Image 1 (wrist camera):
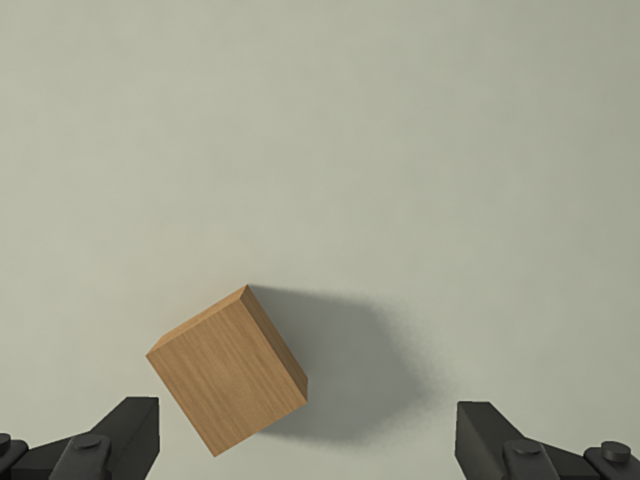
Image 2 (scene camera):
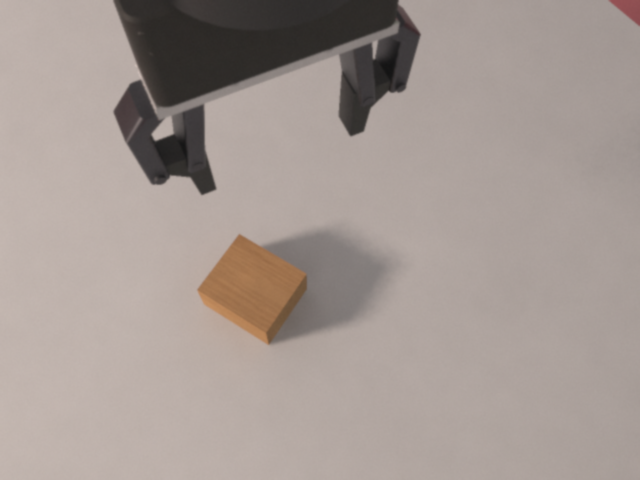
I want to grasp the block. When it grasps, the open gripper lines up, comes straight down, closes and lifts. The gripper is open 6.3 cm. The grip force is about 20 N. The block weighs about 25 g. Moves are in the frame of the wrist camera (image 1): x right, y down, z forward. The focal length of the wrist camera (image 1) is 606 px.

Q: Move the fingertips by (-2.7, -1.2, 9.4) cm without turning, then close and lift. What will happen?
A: It slips out as the fingers close.

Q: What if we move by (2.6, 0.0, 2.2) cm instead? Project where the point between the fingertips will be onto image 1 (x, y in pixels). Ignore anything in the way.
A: (412, 400)

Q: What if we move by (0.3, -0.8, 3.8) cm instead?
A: (322, 356)

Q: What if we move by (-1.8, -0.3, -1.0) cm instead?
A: (213, 425)

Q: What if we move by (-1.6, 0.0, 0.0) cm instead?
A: (234, 427)

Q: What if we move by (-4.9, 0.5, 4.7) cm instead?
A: (141, 393)

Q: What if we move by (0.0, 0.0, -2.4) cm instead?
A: (305, 469)

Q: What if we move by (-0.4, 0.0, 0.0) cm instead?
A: (287, 427)

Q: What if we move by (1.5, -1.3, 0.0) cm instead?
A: (380, 368)
